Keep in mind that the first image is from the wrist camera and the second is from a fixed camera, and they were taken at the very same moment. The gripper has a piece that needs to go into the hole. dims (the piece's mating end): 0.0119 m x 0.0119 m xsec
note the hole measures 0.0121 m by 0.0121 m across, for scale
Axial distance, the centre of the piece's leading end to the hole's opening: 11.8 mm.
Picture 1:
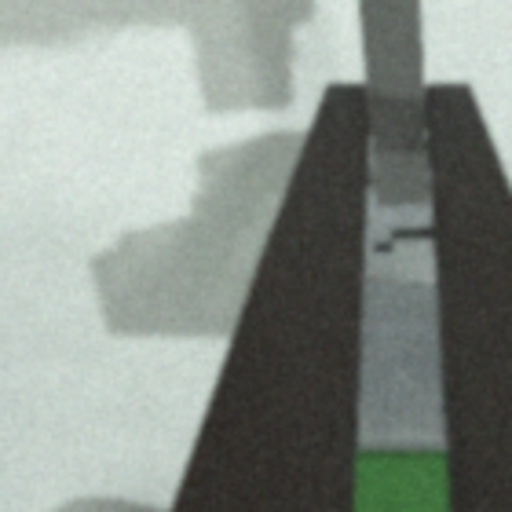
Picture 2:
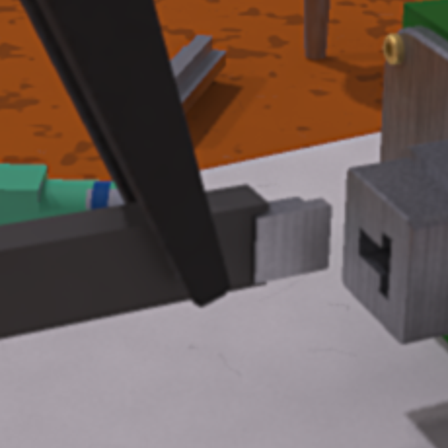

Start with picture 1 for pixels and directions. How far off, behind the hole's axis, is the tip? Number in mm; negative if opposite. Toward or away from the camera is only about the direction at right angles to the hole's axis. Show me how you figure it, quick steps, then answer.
Picture 1: tip at (405, 216), hole at (406, 227)
Picture 2: tip at (314, 223), hole at (374, 255)
Let g be the gap along the axis, d the offset away from picture 1's camera, and s the offset to the right in picture 1
s ≈ -0.2 mm
In picture 1 it looks 1.8 mm out along the axis: 0.68 g + 0.73 d = 1.8
In picture 2 it looks -7.4 mm across the axis (down is positive): 0.86 d - 0.51 s = -7.4
Solving: g = 12.0 mm, d = -8.7 mm
Answer: -8.7
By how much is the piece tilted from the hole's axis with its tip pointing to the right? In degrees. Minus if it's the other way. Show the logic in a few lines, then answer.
Tip at (405, 216)
30 mm back along its center line: (396, 83)
If it were straight, that would be at (405, 79)
The difference has a component of 8.5 px to the left
At about 6.59 px/mm, that's 8.5 / 6.59 = 1.3 mm
Its back end leans asin(1.3 / 30) = 2° that way, so its tip points to the right
Answer: +2
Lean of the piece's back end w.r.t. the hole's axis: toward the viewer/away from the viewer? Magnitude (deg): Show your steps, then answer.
Tip at (405, 216)
30 mm back along its center line: (396, 83)
If it were straight, that would be at (405, 79)
The difference has a component of 3.3 px toward the viewer
At about 4.19 px/mm, that's 3.3 / 4.19 = 0.8 mm
Its back end leans asin(0.8 / 30) = 2° that way, so its tip points away from the viewer
Answer: Toward, 2°
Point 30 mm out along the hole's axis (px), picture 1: (406, 101)
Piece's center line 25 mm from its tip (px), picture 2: (177, 249)
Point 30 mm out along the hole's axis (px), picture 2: (214, 288)
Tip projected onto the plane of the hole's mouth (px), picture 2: (376, 211)
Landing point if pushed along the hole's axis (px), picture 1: (405, 263)
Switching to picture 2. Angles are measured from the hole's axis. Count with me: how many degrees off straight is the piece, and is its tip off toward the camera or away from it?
3 degrees, away from the camera.
